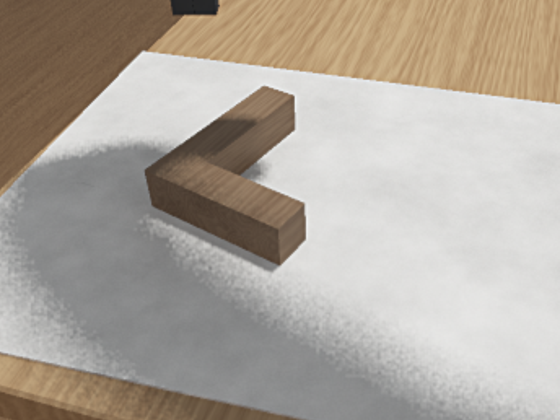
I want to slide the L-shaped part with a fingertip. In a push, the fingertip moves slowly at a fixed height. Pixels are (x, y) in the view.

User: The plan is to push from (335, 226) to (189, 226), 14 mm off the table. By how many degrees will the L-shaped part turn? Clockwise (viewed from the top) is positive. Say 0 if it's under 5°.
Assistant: 44
